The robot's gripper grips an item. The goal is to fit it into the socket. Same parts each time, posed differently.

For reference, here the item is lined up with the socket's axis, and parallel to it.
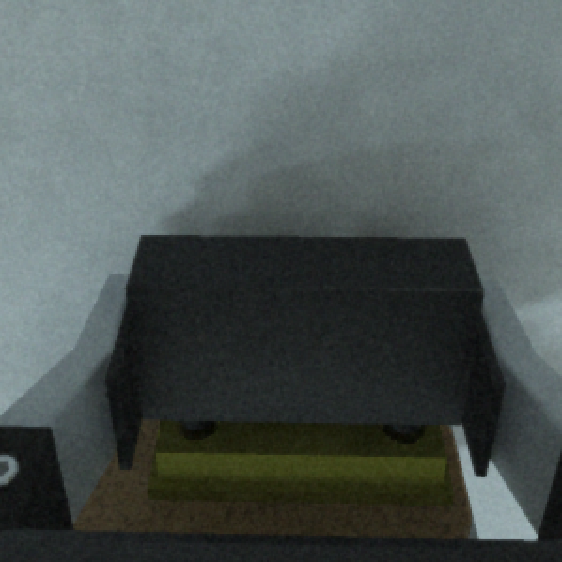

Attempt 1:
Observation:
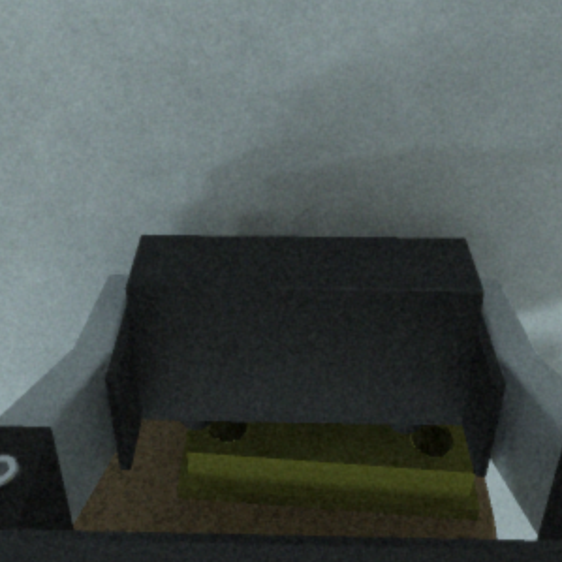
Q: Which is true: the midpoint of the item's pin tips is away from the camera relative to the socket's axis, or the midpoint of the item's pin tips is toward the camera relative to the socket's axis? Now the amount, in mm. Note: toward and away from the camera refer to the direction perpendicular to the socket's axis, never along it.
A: toward, 1.2 mm

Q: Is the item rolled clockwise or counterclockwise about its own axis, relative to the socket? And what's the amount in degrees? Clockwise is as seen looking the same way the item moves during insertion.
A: counterclockwise, 2 degrees

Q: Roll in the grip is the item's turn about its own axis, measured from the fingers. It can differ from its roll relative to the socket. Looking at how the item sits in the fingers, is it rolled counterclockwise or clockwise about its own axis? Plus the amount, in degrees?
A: 0 degrees

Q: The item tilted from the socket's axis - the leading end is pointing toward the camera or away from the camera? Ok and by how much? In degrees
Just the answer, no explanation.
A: 0 degrees

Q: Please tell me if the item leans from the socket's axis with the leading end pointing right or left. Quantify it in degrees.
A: right, 2 degrees

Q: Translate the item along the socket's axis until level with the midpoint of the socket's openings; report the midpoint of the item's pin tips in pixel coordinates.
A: (298, 431)

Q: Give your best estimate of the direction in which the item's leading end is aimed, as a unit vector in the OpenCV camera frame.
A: [0.01, 0.88, 0.48]

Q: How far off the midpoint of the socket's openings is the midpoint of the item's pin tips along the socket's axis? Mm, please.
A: 3.8 mm

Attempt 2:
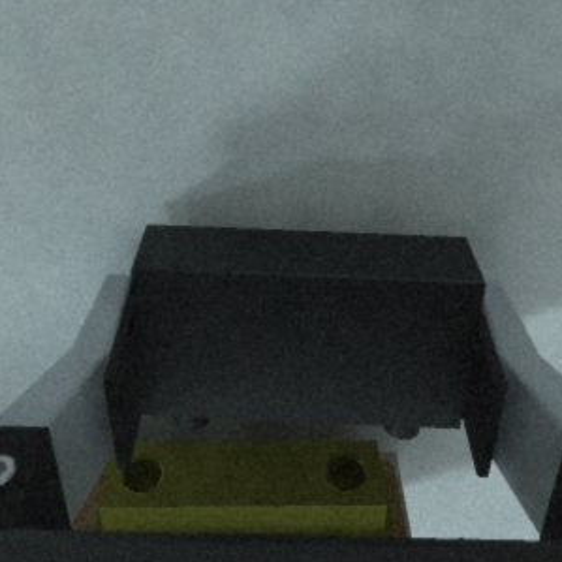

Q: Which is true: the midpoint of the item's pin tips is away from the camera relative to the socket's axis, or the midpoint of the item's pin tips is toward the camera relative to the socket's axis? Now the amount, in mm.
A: away, 2.3 mm

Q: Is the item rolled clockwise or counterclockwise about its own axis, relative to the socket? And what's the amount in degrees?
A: clockwise, 2 degrees

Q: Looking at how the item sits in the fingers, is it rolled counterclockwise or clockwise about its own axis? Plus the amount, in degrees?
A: 0 degrees

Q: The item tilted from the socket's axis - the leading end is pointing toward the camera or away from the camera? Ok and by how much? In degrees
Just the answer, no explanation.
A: toward, 5 degrees

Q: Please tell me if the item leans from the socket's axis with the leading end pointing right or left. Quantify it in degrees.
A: left, 2 degrees

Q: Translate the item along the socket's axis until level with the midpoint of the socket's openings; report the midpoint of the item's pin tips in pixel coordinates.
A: (295, 462)

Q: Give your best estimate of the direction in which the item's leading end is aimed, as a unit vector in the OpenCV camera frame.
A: [-0.03, 0.92, 0.40]

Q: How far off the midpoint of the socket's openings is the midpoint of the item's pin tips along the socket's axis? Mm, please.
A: 11.9 mm

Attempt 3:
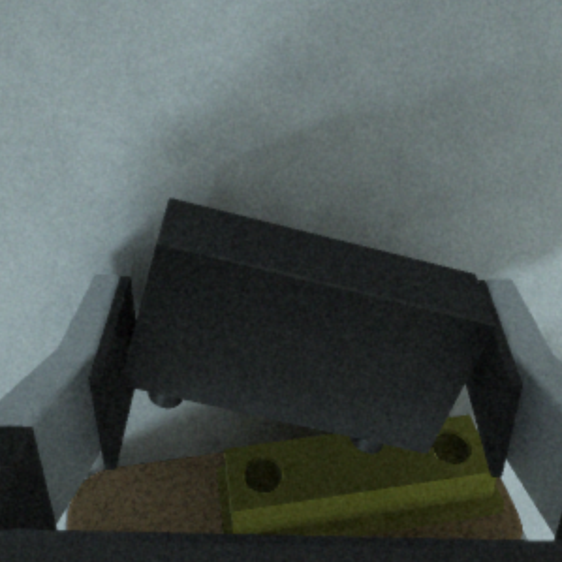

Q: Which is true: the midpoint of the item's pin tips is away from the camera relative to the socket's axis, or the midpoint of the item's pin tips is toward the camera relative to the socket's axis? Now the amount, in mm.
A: toward, 4.9 mm

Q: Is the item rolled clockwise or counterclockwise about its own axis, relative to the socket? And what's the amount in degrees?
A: clockwise, 11 degrees

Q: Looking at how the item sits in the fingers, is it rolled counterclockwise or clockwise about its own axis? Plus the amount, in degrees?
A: 0 degrees

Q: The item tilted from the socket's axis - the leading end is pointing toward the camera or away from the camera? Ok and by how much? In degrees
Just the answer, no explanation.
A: toward, 4 degrees

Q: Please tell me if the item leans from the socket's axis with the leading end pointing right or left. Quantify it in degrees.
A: left, 16 degrees

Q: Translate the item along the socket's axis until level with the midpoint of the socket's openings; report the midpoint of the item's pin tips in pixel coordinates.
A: (267, 473)

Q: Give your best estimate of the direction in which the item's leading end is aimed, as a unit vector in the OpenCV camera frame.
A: [-0.27, 0.87, 0.42]

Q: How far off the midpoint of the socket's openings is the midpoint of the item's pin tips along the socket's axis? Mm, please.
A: 17.2 mm

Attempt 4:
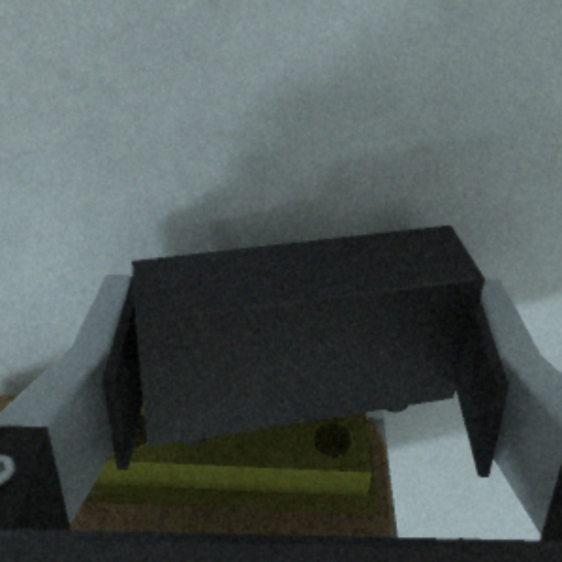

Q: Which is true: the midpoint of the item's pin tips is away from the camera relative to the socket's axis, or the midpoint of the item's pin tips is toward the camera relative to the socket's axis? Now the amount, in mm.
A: toward, 0.1 mm

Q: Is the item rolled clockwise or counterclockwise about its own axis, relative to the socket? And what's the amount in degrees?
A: counterclockwise, 13 degrees

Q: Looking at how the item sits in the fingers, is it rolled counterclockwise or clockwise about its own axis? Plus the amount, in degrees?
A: counterclockwise, 13 degrees

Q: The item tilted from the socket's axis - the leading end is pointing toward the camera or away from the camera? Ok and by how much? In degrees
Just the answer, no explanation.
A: 0 degrees

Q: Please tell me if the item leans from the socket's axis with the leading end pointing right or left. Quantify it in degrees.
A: 0 degrees

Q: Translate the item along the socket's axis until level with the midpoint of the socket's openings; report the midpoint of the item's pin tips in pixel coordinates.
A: (293, 437)

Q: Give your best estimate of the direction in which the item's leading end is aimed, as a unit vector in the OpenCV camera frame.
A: [-0.03, 0.84, 0.54]

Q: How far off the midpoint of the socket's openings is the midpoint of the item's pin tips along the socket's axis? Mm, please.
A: 7.7 mm

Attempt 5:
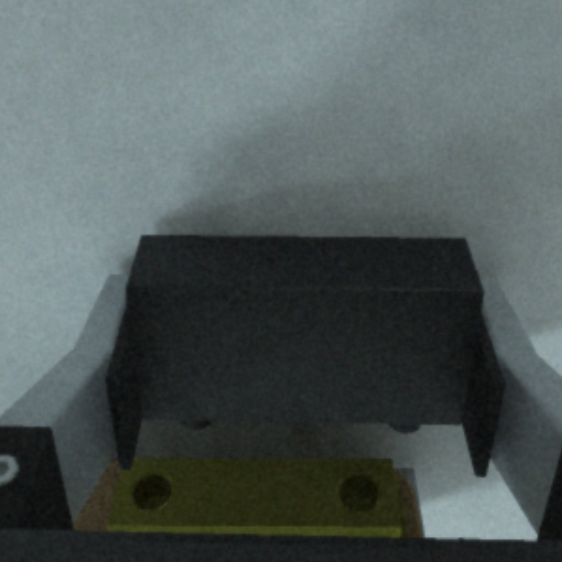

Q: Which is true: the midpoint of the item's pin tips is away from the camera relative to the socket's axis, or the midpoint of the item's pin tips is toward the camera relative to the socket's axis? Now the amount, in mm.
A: away, 7.6 mm

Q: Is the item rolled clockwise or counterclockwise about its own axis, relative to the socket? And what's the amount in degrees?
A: 0 degrees

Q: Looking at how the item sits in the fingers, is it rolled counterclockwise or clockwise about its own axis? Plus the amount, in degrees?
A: 0 degrees

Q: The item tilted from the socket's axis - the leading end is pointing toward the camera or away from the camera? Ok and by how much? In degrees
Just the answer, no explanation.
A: 0 degrees

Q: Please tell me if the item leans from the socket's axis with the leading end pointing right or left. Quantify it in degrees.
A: left, 1 degree

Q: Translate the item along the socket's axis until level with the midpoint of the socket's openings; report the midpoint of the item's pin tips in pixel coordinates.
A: (300, 455)

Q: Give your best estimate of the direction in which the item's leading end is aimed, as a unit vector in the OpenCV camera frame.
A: [0.01, 0.88, 0.48]

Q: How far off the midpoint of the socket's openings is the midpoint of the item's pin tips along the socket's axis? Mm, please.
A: 11.5 mm

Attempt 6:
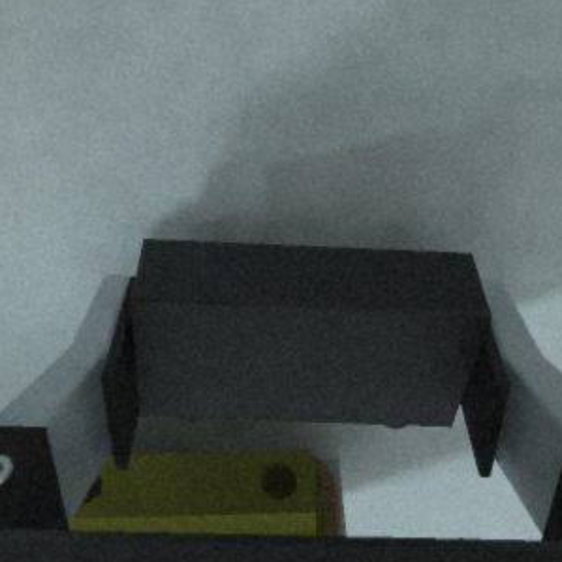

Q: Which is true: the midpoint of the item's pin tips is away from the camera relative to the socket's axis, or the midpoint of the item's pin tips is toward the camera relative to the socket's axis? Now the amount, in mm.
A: away, 1.0 mm

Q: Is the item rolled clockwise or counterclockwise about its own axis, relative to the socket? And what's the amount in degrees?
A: 0 degrees

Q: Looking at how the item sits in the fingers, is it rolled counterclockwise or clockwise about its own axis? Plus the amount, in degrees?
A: counterclockwise, 1 degree

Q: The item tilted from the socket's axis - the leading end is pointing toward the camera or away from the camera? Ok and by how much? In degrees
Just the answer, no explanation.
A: away, 8 degrees

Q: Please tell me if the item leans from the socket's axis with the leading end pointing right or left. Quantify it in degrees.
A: left, 4 degrees

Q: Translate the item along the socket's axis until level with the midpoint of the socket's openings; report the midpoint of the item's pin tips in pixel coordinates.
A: (293, 465)

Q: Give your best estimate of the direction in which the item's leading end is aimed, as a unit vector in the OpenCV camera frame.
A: [-0.06, 0.81, 0.58]

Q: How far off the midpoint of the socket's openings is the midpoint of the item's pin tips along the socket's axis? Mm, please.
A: 17.3 mm

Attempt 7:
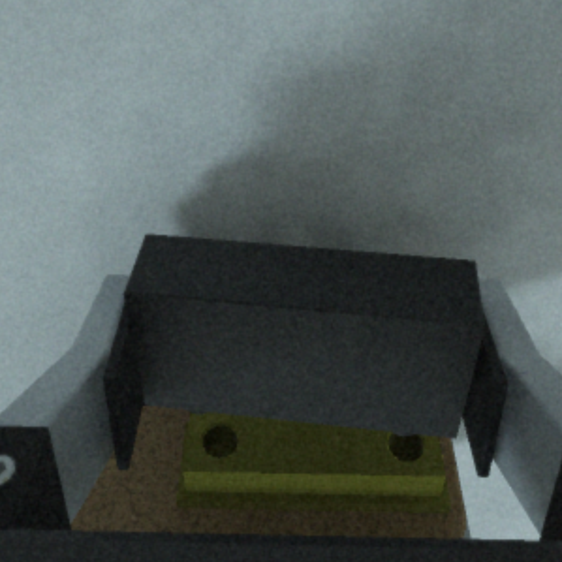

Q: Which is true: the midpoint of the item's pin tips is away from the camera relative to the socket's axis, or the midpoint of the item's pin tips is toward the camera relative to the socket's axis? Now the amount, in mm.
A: toward, 3.7 mm

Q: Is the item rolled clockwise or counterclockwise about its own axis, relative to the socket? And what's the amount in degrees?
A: clockwise, 6 degrees

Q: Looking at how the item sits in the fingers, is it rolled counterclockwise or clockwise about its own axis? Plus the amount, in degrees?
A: clockwise, 6 degrees

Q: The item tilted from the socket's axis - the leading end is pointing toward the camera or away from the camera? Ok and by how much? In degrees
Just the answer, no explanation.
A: 0 degrees

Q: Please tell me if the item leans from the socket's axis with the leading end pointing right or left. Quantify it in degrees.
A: 0 degrees

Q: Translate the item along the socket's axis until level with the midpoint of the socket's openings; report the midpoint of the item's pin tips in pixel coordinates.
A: (298, 456)

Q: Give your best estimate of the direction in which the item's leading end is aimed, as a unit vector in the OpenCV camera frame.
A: [0.01, 0.81, 0.59]

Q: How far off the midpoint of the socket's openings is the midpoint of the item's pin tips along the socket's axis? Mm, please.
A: 17.7 mm
